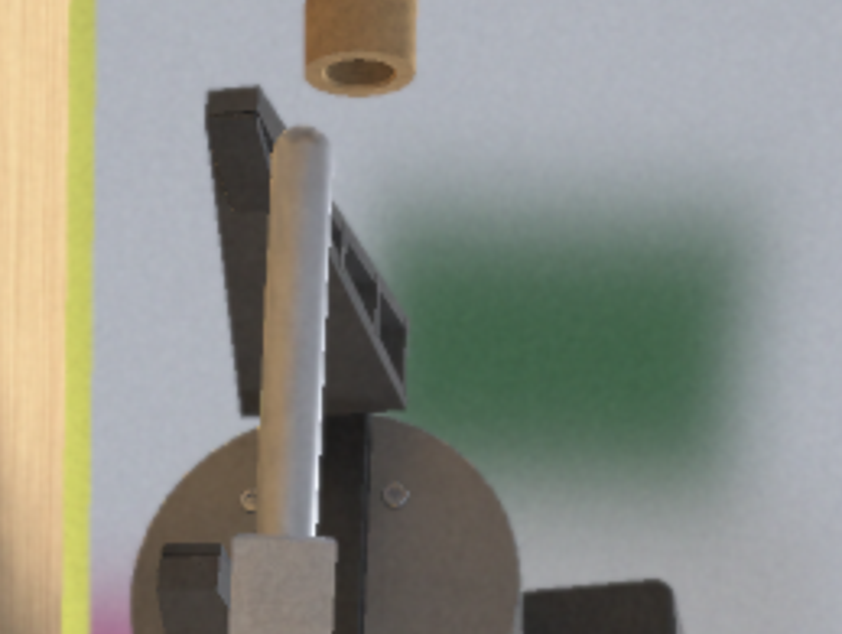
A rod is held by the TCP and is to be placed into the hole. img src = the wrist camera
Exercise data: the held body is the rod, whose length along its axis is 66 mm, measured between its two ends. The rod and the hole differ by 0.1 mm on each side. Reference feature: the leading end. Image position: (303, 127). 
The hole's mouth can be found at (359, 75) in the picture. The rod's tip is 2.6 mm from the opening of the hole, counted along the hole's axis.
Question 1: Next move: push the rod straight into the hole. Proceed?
Not yet. Shift the rod 5.2 mm to the right and 6.2 mm nearer to the camera. Then slide it straight in.

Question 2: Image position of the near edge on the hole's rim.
(360, 60)

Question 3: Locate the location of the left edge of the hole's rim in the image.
(325, 74)

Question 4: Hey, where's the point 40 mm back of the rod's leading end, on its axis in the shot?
(284, 535)

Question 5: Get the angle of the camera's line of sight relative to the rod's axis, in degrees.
68 deg

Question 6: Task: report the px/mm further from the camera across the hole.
4.4
